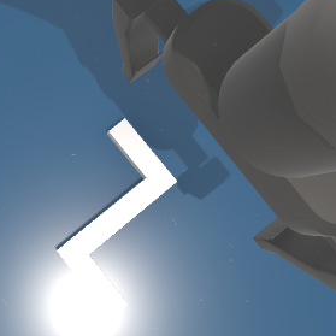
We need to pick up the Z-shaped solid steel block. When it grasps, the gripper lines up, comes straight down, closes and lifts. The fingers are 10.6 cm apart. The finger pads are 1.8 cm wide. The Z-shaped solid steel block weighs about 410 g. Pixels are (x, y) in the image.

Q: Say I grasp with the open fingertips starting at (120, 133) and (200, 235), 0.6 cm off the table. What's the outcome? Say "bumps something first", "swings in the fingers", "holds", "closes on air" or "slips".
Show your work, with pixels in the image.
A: Way in: a finger hits the Z-shaped solid steel block at (113, 137).
Answer: bumps something first
